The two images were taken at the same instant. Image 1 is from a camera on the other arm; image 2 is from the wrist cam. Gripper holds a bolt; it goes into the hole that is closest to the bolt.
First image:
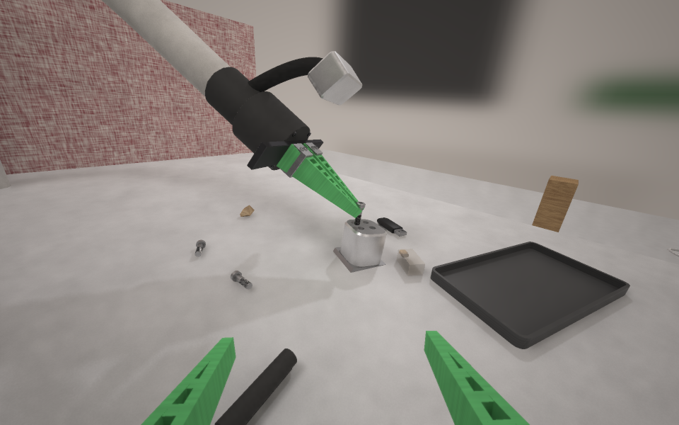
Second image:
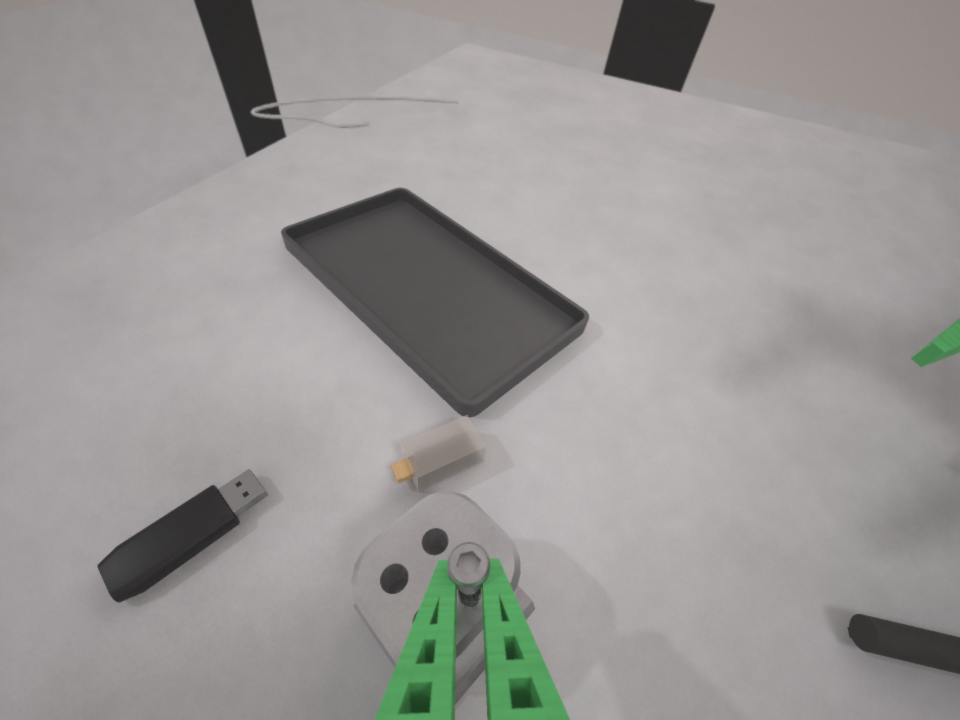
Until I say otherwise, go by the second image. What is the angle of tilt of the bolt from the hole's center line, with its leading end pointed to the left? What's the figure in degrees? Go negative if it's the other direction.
0.0
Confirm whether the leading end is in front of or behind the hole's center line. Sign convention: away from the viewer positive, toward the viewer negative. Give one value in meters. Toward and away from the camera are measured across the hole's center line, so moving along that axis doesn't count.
-0.0045
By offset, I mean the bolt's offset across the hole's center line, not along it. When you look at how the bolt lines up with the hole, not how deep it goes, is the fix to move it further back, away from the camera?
Yes
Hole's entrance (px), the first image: (360, 228)
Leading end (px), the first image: (356, 224)
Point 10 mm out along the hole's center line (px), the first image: (362, 219)
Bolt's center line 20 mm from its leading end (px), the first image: (360, 206)
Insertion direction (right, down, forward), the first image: [-0.15, 0.93, 0.33]
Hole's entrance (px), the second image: (468, 580)
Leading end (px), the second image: (469, 595)
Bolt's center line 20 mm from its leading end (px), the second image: (468, 568)
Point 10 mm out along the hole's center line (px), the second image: (468, 567)
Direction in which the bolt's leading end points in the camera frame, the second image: [-0.02, 0.70, 0.72]
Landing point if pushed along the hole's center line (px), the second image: (469, 598)
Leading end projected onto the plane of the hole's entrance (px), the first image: (356, 227)
